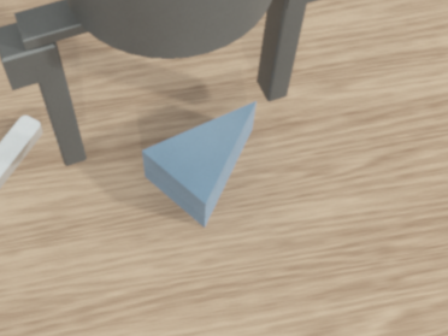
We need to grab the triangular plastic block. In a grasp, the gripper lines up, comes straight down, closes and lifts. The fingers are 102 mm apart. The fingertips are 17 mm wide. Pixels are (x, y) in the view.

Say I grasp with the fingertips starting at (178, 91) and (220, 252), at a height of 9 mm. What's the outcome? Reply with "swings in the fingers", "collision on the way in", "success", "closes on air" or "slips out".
success
